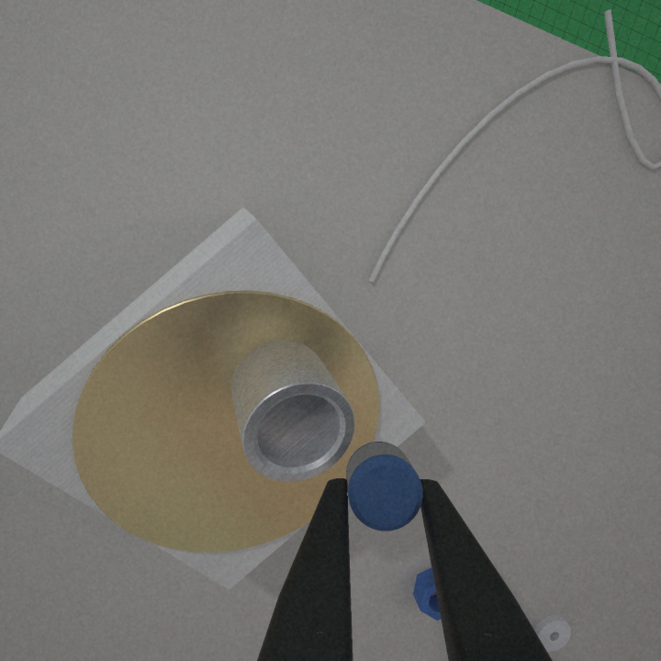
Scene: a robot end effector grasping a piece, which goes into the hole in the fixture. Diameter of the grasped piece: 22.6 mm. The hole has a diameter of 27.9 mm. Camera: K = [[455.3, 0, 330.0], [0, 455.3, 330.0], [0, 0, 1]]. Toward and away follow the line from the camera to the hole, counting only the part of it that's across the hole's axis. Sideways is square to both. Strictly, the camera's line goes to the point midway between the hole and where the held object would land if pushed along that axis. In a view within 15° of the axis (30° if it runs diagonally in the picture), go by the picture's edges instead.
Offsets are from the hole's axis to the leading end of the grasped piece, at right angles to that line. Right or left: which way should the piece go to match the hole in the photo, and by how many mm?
Left, 16.9 mm
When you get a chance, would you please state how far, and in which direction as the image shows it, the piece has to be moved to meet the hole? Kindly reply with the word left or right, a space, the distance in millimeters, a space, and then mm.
left 16.9 mm
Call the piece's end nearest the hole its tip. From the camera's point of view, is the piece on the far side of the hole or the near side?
The far side
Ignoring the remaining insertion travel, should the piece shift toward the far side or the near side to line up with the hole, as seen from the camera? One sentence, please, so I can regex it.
It should shift toward the near side.
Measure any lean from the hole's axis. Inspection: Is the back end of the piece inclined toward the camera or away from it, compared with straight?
The back end is inclined 27.0° toward the camera.
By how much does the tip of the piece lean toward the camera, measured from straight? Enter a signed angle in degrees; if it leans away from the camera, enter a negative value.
-27.0°
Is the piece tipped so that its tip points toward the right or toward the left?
Its tip points toward the right.
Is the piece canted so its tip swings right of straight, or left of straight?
Right
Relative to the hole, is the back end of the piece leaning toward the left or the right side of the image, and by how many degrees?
Toward the left side, 5.8 degrees
